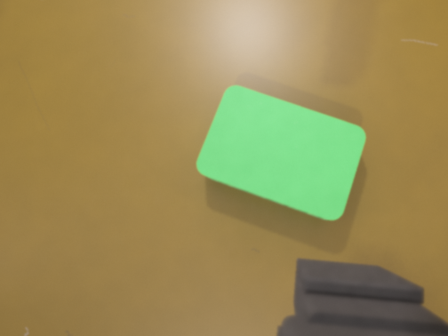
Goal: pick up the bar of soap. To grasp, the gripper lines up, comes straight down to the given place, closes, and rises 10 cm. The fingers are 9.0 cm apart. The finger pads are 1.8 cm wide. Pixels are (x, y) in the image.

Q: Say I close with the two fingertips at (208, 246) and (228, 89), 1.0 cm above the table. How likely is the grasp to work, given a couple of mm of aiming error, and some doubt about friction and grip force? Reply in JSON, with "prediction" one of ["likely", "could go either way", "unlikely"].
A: {"prediction": "likely"}
